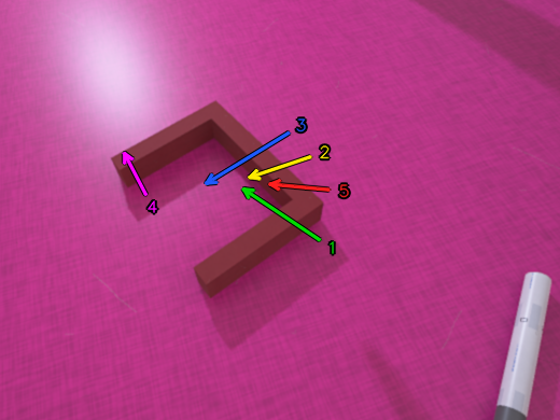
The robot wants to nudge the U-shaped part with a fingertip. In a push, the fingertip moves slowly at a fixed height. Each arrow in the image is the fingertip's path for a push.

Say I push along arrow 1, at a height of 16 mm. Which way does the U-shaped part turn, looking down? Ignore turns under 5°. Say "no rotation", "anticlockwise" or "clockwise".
no rotation
